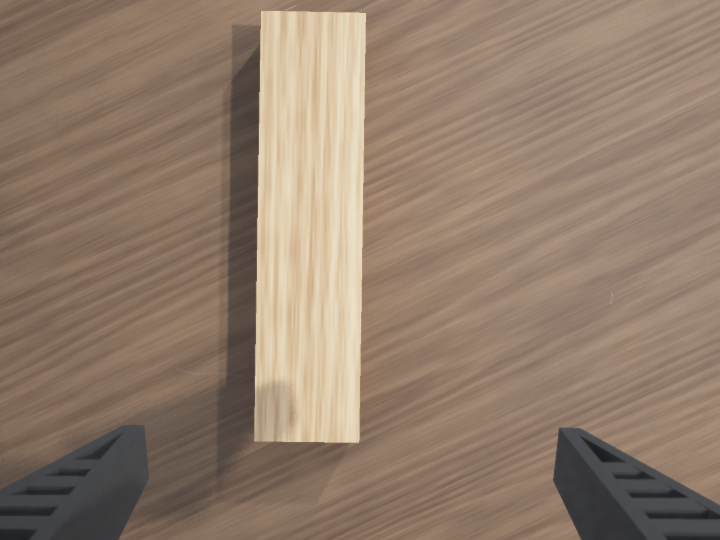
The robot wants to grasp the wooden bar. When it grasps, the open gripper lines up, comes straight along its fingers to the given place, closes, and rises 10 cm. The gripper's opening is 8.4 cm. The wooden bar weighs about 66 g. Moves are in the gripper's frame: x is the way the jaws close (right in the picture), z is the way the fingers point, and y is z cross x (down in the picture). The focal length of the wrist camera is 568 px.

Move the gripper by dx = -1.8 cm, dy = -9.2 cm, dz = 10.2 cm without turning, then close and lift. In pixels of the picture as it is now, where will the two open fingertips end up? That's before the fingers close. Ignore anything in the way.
[179, 38] and [428, 41]

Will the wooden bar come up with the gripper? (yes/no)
no

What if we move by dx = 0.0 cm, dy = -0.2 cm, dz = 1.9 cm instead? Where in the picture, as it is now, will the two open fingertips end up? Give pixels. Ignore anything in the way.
[174, 398] and [529, 400]

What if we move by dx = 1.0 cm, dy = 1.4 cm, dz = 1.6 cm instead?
[216, 467] and [568, 469]

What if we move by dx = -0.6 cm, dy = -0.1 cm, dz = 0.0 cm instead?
[114, 448] and [525, 450]

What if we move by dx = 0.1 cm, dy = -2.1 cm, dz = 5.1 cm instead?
[209, 282] and [507, 285]

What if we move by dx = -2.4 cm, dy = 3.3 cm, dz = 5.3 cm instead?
[138, 450] and [410, 451]

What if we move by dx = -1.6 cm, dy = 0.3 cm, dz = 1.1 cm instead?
[94, 435] and [468, 437]

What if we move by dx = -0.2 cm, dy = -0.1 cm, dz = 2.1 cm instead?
[169, 399] and [519, 401]
